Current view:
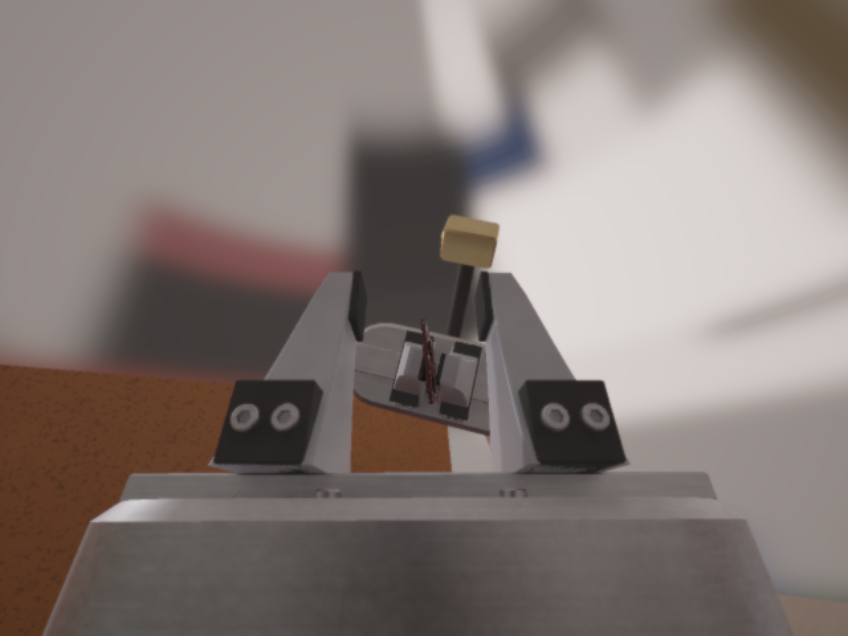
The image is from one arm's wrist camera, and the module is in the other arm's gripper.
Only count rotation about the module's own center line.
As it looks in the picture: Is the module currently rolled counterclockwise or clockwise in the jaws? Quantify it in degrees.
counterclockwise, 19.4°

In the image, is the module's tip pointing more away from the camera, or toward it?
toward

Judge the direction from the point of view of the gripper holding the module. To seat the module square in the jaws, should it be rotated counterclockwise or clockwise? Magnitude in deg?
counterclockwise, 19.4°
